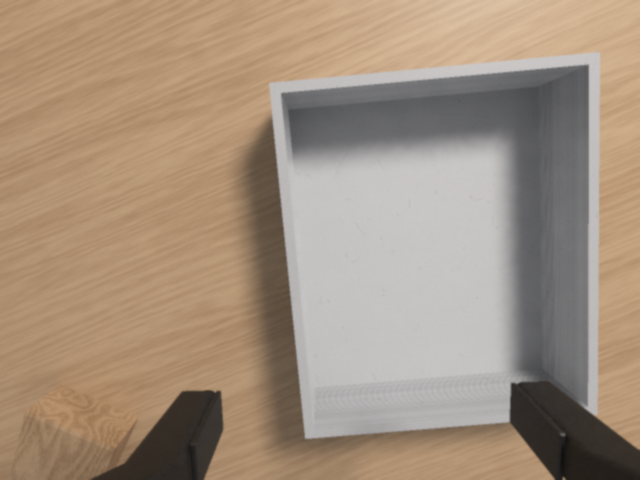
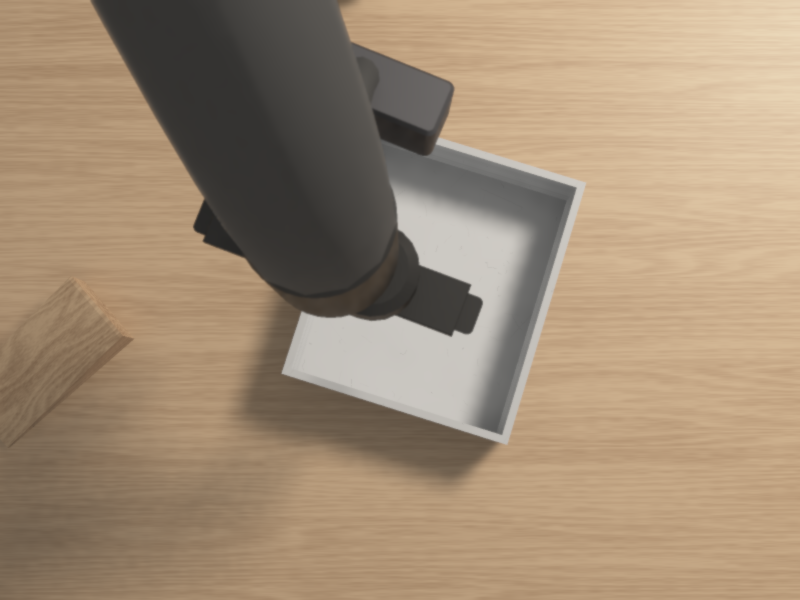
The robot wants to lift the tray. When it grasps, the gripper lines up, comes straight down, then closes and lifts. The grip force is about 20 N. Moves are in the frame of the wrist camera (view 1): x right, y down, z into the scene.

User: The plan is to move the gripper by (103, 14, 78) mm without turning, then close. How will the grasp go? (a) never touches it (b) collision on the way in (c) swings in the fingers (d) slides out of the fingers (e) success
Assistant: e

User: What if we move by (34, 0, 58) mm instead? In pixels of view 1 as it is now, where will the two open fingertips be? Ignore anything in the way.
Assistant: (343, 348) and (527, 343)
